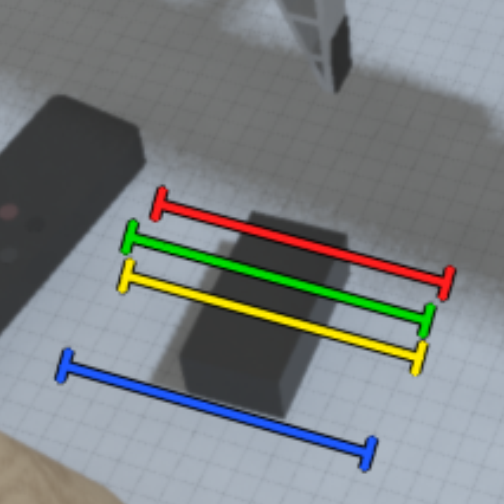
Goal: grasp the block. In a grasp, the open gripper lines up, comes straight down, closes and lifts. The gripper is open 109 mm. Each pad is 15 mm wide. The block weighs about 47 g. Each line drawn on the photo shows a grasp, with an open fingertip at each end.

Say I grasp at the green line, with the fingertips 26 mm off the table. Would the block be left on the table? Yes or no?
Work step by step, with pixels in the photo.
Open fingertips: (129, 236) and (426, 320)
Way in: clear.
Between the pads: nothing. They close 4 mm short of it.
Answer: Yes
